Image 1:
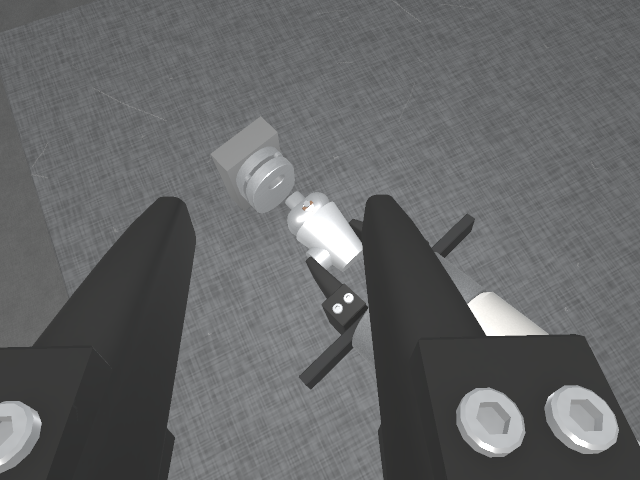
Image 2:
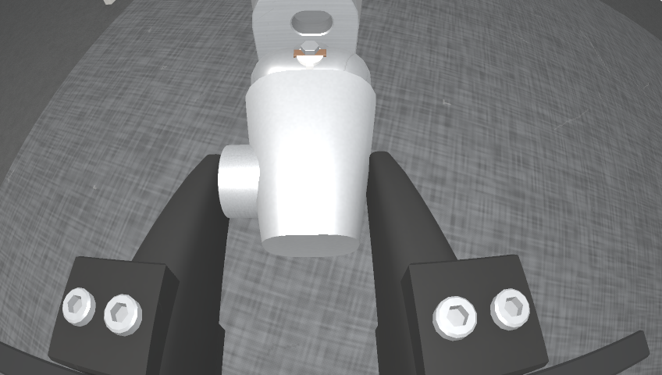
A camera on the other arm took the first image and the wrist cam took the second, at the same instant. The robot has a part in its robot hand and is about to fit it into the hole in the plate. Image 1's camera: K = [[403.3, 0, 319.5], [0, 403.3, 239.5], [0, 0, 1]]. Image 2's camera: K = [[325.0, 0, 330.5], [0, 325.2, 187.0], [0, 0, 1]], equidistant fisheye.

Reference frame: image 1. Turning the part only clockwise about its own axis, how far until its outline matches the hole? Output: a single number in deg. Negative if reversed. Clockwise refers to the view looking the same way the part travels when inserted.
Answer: 0

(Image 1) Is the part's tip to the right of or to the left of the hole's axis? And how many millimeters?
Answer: 0 mm

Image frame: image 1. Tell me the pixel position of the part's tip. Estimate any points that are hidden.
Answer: (291, 197)

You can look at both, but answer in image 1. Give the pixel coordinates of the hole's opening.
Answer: (276, 182)

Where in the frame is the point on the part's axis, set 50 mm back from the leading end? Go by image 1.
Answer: (345, 252)

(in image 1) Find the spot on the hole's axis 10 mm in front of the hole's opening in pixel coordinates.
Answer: (286, 192)

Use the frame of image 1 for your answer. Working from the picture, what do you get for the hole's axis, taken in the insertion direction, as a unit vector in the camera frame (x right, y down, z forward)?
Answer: [-0.68, -0.70, 0.22]

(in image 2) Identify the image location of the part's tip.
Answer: (311, 52)

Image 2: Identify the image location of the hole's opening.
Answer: (312, 23)

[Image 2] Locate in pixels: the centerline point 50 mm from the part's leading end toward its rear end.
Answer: (310, 215)

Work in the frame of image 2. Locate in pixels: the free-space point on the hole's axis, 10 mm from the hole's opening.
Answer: (311, 42)

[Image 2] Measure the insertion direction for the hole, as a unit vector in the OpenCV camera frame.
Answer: [-0.03, -0.90, 0.43]

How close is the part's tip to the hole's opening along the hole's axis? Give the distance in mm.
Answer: 15 mm

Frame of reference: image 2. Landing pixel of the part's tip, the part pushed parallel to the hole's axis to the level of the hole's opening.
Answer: (312, 23)

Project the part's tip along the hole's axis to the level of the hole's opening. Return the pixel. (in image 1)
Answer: (276, 182)
